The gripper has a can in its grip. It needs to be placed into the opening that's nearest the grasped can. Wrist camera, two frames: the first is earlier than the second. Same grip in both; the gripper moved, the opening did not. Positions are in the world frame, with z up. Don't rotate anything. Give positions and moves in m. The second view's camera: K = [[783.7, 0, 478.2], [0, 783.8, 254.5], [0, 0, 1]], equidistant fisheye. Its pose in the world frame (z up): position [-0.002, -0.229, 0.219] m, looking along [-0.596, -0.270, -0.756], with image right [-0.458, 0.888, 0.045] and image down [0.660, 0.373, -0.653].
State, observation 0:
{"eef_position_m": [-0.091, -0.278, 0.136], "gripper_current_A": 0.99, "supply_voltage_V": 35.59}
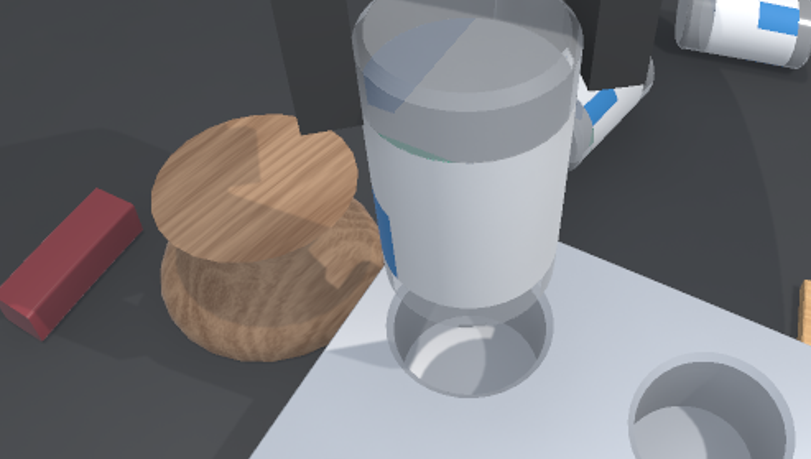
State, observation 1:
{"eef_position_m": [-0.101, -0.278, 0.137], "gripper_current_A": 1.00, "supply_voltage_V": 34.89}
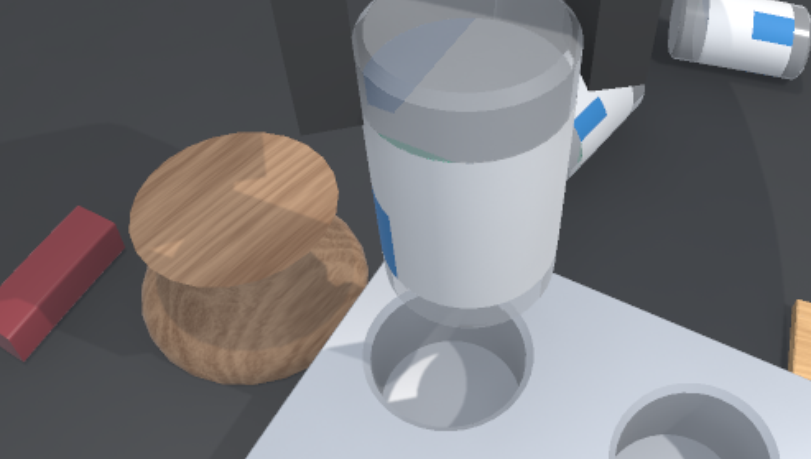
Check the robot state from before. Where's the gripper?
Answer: [-0.101, -0.278, 0.137]

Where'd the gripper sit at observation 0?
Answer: [-0.091, -0.278, 0.136]
